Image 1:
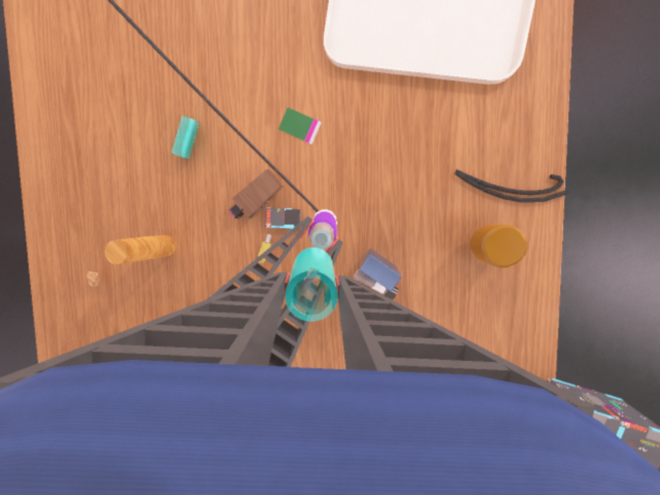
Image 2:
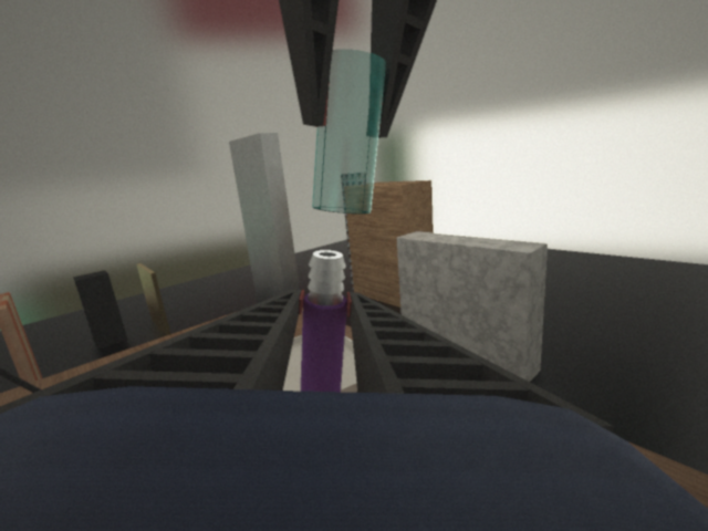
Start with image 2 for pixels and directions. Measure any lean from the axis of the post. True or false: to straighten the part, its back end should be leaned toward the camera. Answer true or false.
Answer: true

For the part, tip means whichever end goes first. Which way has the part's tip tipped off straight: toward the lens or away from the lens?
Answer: Toward the lens, by 3°.

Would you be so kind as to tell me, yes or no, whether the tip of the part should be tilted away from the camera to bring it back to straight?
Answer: Yes

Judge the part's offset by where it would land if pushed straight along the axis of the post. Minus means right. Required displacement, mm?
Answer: 4 mm

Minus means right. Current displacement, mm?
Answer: -4 mm

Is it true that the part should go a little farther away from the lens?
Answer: Yes
